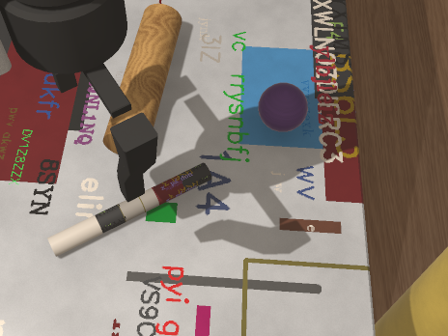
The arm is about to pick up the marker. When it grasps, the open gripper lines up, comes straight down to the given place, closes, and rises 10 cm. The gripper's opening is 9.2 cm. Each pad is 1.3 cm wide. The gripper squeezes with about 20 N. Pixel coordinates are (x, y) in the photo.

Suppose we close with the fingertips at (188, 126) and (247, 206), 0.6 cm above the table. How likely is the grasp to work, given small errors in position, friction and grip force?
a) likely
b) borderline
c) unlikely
c
